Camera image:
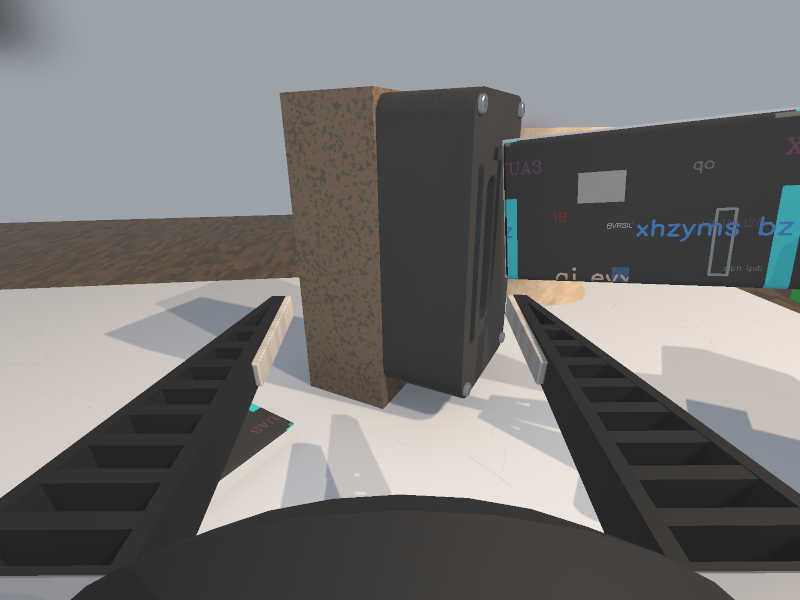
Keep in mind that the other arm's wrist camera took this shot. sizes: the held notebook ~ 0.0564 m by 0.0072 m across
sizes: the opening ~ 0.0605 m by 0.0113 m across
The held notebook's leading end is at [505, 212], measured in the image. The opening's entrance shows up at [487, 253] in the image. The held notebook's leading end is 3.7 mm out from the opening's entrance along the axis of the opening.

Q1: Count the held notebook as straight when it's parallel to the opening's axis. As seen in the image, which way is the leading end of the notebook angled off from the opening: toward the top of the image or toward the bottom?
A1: bottom
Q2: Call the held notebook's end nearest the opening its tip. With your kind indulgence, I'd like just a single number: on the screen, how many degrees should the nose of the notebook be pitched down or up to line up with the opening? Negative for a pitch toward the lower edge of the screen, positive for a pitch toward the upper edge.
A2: +6°
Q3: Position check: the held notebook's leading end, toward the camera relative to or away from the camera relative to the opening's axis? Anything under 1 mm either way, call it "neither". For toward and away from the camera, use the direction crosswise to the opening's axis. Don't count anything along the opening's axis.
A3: Away
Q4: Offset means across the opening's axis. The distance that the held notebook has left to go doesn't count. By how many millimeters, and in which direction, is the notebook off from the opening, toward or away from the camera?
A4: 5.9 mm away from the camera
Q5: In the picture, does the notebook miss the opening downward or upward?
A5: It misses upward in the picture.
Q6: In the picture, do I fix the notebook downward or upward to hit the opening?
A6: Fix it downward in the picture.
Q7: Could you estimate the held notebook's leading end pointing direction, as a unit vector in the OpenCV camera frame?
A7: [-0.89, -0.06, 0.45]
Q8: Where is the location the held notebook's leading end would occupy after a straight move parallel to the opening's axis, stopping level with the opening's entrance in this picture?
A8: [496, 212]
